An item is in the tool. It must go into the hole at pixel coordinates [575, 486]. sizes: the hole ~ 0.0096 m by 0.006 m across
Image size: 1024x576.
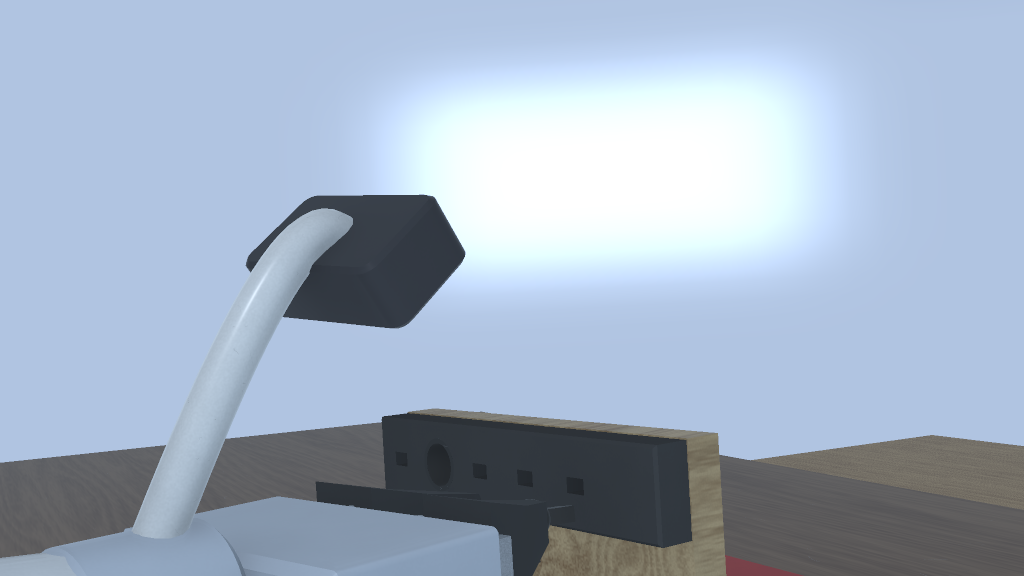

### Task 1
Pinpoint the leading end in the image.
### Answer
(568, 513)
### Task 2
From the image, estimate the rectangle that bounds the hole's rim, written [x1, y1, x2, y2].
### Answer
[566, 476, 584, 495]
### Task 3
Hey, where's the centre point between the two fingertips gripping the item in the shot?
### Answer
(507, 516)
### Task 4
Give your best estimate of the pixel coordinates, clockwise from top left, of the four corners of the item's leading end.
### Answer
(561, 506), (573, 505), (575, 521), (563, 521)
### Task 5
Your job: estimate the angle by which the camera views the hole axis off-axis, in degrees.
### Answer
51°
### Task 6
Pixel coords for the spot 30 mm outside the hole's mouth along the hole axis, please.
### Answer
(509, 498)
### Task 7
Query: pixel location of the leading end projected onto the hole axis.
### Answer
(553, 490)
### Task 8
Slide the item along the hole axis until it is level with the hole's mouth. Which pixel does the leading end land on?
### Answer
(590, 509)
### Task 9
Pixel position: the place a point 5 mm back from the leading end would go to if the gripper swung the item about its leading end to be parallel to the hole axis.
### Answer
(557, 515)
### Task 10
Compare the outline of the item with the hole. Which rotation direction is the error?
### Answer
Counterclockwise
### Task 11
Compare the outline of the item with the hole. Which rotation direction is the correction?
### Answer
Clockwise
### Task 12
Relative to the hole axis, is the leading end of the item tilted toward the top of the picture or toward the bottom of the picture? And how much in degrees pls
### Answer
Down, 3°
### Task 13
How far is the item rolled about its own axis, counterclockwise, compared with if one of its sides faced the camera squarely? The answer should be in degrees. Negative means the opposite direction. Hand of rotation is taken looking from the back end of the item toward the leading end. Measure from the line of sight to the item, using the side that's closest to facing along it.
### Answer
-4
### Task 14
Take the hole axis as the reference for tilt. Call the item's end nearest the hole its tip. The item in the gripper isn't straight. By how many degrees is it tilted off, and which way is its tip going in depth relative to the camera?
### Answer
9°, tip toward the camera
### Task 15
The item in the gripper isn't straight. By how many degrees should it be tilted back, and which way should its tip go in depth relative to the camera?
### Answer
9°, tip away from the camera
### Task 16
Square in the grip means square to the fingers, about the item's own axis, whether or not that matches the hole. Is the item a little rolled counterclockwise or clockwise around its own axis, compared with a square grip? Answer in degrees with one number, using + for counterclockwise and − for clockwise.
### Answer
8
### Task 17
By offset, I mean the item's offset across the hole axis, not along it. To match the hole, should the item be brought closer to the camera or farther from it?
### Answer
Farther
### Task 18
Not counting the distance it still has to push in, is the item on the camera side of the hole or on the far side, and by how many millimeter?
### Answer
On the camera side, 5.8 mm.
